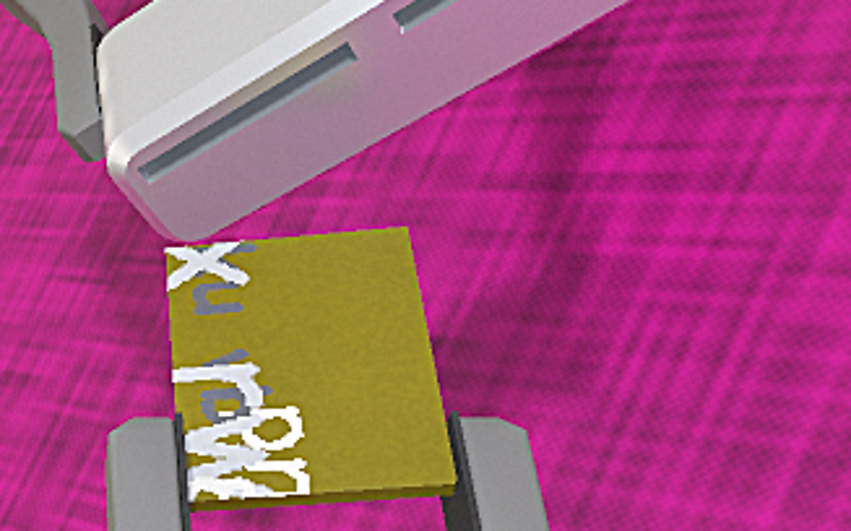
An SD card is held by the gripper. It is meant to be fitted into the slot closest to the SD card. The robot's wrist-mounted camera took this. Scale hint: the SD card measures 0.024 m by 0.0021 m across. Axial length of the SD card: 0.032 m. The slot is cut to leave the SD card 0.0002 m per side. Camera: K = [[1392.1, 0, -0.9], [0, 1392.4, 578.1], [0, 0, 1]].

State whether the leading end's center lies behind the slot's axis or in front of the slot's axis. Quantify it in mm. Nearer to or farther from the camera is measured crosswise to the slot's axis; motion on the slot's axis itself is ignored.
behind, 7.5 mm
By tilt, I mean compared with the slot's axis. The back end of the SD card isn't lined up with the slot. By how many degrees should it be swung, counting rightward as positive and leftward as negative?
+3°
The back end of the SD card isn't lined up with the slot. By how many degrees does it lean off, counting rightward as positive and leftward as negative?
-3°
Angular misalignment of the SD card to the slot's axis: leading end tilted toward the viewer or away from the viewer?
toward
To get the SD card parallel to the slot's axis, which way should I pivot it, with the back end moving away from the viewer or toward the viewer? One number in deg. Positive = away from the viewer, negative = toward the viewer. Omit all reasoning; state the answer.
-2
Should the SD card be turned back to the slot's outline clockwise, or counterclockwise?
counterclockwise
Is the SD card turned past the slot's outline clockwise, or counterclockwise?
clockwise
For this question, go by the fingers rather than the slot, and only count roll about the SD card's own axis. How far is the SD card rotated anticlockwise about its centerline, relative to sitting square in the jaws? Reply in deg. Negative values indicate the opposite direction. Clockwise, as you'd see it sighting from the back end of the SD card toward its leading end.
8
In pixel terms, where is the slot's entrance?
(243, 116)
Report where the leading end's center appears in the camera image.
(284, 243)
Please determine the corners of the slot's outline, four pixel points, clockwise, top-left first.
(136, 169), (347, 41), (358, 59), (149, 184)
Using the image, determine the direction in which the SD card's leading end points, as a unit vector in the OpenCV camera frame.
[0.02, -0.84, 0.54]
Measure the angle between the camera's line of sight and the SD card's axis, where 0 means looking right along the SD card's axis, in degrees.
44°
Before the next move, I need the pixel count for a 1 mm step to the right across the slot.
10.0
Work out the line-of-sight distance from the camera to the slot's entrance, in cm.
15.3 cm
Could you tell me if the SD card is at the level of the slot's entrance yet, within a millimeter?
no
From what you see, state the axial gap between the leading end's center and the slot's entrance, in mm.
11.8 mm
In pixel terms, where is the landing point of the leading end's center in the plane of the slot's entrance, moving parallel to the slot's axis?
(269, 169)
